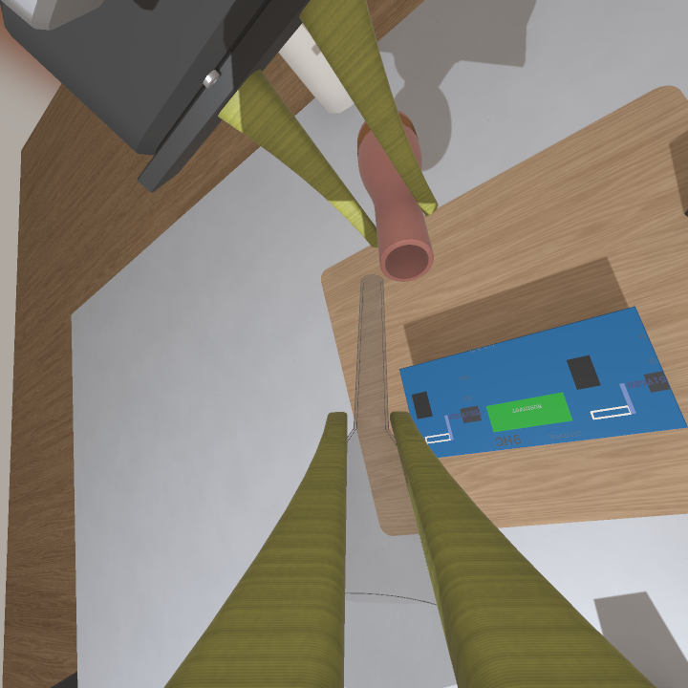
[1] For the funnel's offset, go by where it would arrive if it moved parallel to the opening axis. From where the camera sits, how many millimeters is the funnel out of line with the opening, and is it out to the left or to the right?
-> 12.2 mm, to the left
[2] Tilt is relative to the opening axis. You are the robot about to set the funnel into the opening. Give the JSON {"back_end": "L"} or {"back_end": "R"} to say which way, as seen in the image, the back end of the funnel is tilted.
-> {"back_end": "L"}
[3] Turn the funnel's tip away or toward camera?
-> away
